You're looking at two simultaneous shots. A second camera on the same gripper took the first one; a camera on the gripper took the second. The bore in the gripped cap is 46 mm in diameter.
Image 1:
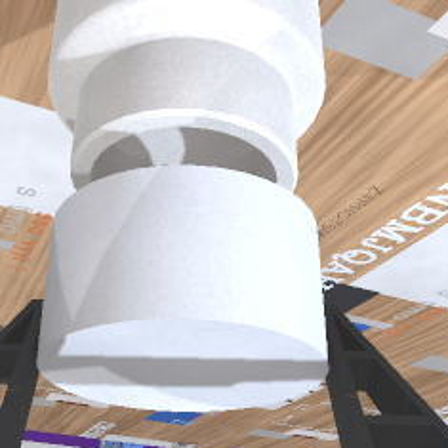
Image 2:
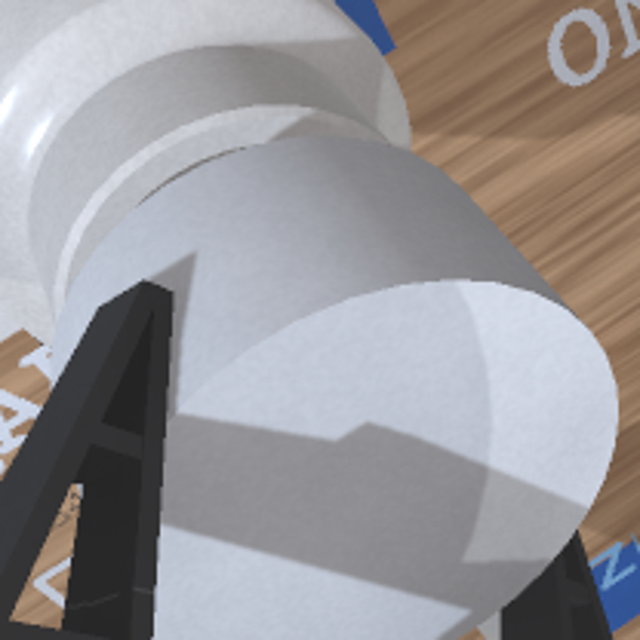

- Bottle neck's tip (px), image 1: (183, 184)
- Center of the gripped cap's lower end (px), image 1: (184, 238)
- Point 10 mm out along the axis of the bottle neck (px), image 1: (182, 229)
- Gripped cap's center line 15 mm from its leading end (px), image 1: (183, 312)
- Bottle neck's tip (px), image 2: (257, 285)
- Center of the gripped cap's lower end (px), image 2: (290, 342)
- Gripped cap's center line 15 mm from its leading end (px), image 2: (340, 430)
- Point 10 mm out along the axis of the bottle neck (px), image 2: (286, 335)
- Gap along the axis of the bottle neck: 11.8 mm
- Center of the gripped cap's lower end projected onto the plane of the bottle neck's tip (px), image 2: (256, 282)
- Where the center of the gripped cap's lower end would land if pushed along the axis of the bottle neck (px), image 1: (185, 185)
